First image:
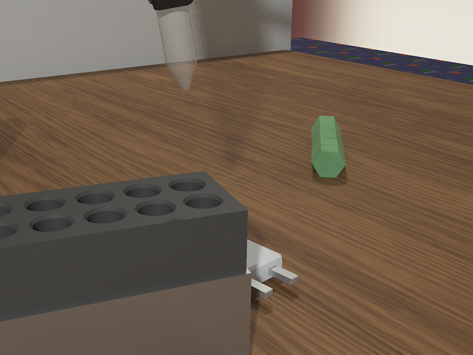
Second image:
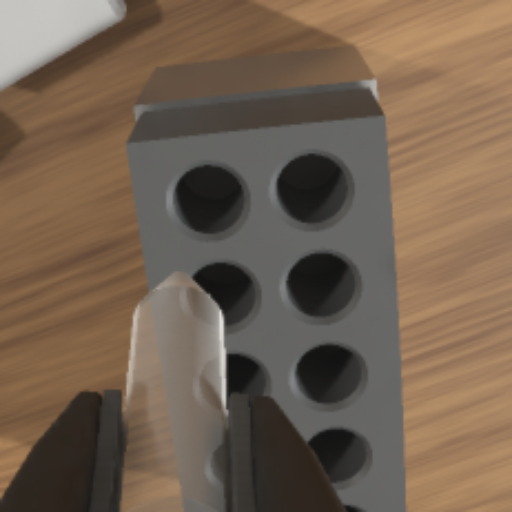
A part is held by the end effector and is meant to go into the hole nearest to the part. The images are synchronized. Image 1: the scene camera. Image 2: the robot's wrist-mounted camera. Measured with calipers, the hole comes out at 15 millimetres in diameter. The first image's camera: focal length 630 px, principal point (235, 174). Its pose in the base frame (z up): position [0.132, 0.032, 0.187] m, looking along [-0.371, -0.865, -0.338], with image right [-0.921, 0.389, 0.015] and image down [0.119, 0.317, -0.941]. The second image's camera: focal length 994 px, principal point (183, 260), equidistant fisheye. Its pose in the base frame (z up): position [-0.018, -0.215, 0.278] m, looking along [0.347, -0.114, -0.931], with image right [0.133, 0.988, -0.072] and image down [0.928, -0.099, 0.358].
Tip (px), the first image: (186, 88)
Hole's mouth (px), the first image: (187, 184)
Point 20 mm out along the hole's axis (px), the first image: (186, 143)
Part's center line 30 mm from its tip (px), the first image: (174, 22)
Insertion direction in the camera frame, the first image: [-0.01, 0.94, 0.34]
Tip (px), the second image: (179, 280)
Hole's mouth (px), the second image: (208, 201)
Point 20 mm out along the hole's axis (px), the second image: (203, 234)
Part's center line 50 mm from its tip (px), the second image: (173, 494)
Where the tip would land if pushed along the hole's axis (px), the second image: (195, 198)
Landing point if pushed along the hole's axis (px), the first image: (187, 182)

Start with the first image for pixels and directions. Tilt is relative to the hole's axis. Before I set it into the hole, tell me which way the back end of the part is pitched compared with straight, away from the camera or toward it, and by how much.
Toward the camera by 5°

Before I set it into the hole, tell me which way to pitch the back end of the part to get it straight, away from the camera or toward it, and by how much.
Away from the camera by 5°

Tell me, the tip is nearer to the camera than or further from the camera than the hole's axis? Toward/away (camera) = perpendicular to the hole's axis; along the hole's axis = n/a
Further

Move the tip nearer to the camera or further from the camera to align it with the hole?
Nearer

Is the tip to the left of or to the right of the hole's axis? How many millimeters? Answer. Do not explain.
Right, 0.2 mm

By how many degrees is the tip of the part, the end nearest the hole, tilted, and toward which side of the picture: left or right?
9° to the right

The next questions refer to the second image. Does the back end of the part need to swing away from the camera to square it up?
No

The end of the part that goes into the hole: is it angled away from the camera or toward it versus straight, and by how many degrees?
Toward the camera, 9°
